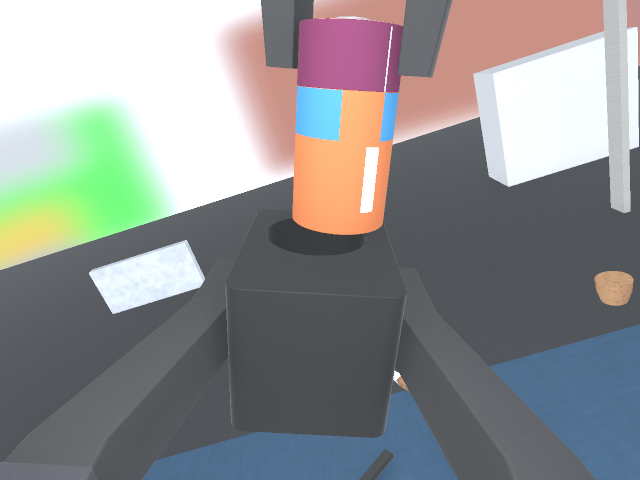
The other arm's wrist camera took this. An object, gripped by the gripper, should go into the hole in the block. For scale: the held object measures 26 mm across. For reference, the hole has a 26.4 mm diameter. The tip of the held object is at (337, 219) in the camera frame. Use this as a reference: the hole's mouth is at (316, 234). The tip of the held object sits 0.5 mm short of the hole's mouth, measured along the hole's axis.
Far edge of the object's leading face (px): (337, 206)
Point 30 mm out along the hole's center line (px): (323, 116)
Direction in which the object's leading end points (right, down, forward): [-0.06, 0.93, 0.37]
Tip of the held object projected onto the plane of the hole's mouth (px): (337, 220)
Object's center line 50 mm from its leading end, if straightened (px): (352, 24)

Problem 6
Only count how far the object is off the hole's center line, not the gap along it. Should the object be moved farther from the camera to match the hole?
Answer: No

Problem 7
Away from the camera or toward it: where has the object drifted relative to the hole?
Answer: Away from it

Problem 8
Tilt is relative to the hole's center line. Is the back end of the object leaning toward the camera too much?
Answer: No
